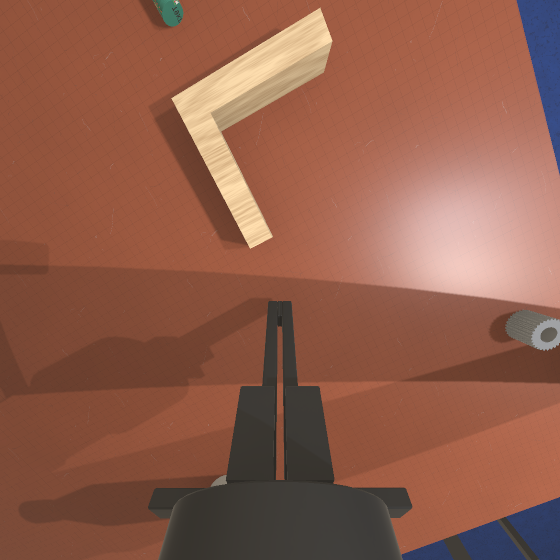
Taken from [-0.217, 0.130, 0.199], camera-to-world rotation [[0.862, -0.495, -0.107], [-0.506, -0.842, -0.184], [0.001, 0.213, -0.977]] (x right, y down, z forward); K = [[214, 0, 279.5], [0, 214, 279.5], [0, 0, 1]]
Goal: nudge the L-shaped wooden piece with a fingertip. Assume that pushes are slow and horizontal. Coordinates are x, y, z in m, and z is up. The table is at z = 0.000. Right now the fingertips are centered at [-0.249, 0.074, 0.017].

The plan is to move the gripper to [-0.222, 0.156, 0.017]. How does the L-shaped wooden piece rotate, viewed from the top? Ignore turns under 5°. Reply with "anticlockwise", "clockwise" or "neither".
neither

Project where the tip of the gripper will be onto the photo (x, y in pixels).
[257, 207]

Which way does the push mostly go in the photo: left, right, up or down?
up

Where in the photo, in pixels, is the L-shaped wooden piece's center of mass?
[244, 134]

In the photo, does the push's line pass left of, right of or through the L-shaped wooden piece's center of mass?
Through it

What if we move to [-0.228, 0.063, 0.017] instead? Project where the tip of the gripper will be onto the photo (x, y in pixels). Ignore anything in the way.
[306, 305]

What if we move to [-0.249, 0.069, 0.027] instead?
[283, 315]
